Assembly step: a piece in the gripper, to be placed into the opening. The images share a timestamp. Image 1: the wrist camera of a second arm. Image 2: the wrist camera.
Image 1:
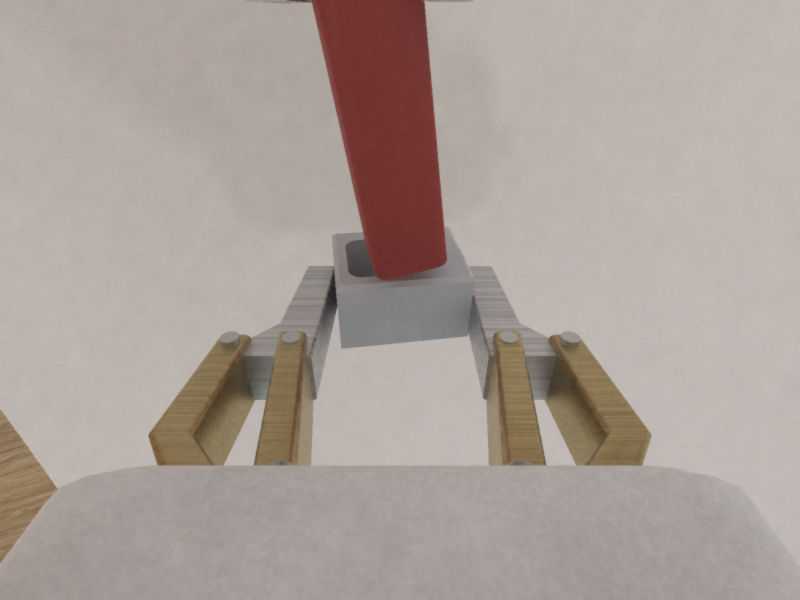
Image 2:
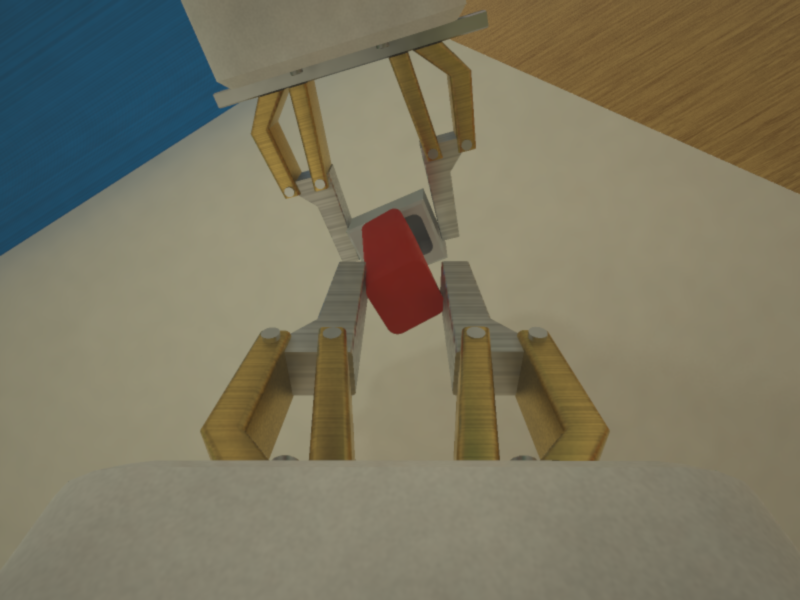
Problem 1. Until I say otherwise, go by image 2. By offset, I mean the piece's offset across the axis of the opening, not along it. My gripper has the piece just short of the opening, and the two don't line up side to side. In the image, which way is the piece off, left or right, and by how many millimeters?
Left, 9.0 mm
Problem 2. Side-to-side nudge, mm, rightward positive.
9.0 mm
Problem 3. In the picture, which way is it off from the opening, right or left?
left
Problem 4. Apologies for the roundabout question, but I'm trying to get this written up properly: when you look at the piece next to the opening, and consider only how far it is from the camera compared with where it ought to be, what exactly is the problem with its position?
It's too close to the camera
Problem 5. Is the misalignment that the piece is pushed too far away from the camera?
No
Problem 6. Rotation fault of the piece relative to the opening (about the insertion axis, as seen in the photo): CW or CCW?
CCW
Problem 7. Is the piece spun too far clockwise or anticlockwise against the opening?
anticlockwise
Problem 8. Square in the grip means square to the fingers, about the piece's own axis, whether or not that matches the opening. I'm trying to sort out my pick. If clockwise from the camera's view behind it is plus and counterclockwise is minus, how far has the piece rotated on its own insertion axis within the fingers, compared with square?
-28°
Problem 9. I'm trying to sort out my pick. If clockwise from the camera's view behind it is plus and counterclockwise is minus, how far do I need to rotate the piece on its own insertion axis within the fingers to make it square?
28°
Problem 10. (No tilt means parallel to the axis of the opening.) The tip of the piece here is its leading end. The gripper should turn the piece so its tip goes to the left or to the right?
So the tip goes to the right.
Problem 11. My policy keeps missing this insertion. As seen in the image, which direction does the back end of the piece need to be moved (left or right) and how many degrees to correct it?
Left, 8 degrees
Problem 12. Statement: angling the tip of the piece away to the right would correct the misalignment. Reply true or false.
true
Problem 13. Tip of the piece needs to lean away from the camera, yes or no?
No
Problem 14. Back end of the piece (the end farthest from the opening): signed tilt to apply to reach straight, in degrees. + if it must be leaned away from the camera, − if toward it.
5°
